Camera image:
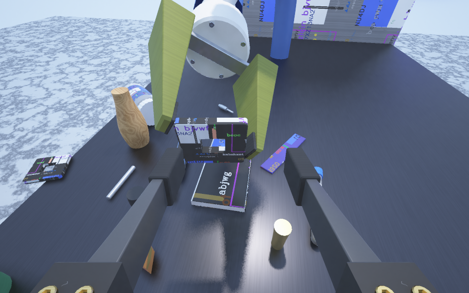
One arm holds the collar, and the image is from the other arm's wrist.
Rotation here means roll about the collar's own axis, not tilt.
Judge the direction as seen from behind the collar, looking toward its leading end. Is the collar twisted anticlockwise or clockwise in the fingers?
clockwise
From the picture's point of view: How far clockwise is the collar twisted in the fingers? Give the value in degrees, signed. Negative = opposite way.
-31
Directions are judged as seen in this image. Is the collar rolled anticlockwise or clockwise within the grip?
anticlockwise
